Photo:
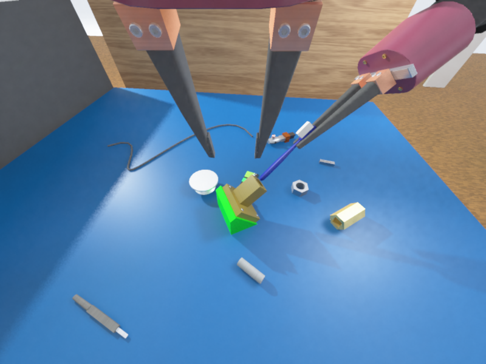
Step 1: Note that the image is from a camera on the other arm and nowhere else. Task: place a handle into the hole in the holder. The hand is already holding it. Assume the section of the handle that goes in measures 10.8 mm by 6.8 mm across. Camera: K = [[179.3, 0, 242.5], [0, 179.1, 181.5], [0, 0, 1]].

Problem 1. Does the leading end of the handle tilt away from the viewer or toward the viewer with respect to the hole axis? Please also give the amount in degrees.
Away, 2°
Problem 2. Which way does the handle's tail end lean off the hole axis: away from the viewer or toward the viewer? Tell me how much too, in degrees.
Toward, 2°
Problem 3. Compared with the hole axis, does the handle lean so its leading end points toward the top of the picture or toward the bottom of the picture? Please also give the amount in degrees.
Down, 4°
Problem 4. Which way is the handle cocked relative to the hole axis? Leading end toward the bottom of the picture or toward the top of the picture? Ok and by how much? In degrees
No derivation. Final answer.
Down, 4°
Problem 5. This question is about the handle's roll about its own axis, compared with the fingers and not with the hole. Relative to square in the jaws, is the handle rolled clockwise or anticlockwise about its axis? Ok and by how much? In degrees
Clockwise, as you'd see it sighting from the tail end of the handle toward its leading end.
Can't tell exactly from this view: probably between 42° clockwise and 24° anticlockwise. A closer look or another angle would help.
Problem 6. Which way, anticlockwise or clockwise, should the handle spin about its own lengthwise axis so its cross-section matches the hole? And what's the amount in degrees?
Can't tell exactly from this view: somewhere between 18° clockwise and 48° anticlockwise. I'd look again from closer, or from another side.
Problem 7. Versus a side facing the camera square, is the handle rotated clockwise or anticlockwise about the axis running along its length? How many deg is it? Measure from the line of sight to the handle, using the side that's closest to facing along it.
Unclear from this view: somewhere between 24° clockwise and 42° anticlockwise. A closer look or another angle would help.
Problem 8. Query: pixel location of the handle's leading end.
(260, 179)
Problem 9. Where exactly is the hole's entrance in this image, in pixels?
(259, 182)
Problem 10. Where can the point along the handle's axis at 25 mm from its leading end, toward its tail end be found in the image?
(272, 168)
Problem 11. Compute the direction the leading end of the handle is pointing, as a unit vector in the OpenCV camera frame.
[-0.67, 0.69, 0.27]
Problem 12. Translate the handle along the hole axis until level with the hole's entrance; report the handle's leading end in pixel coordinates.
(259, 180)
